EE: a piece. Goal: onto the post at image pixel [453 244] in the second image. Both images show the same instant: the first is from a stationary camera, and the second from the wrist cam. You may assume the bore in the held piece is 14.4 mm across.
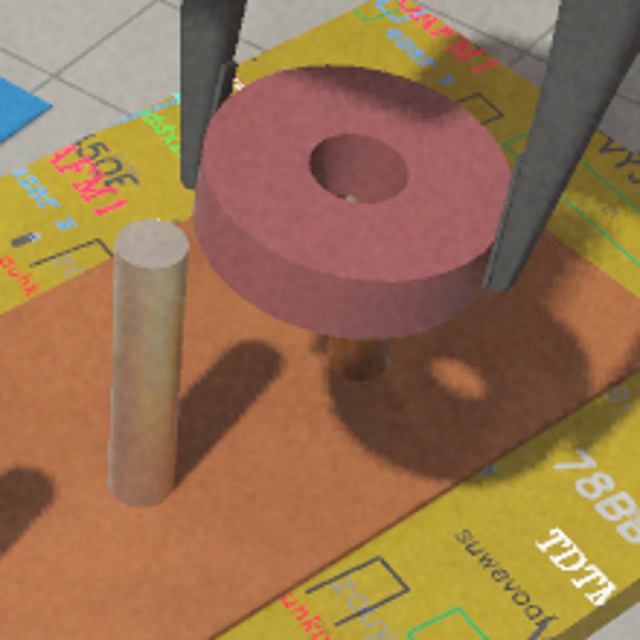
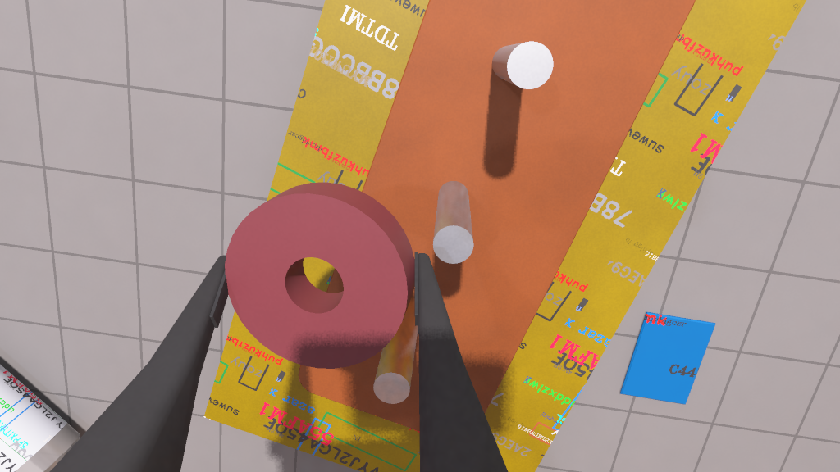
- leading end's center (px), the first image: (343, 228)
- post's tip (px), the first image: (151, 243)
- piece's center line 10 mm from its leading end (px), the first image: (356, 178)
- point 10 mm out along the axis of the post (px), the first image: (154, 194)
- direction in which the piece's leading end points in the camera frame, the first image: [-0.11, 0.62, 0.77]
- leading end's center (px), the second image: (329, 267)
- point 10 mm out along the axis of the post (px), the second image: (453, 257)
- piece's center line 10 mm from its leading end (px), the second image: (316, 282)
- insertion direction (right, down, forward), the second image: [0.06, -0.32, 0.95]
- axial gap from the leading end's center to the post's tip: 18 mm
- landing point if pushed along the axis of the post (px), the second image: (343, 244)
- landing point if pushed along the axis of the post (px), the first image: (332, 315)
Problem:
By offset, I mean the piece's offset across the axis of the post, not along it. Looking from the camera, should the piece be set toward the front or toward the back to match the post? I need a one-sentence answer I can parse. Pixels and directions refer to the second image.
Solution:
It should be set toward the front.
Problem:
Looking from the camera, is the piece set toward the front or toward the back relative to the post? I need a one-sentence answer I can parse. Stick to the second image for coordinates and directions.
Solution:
It is set toward the back.
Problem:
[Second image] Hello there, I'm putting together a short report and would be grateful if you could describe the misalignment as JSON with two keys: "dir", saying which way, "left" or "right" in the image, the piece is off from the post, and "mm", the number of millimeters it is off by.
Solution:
{"dir": "left", "mm": 30}
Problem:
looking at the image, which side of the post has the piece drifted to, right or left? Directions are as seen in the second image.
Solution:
left
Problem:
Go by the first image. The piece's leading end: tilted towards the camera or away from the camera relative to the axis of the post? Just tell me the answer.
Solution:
away
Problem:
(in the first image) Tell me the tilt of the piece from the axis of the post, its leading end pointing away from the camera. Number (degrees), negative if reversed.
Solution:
3
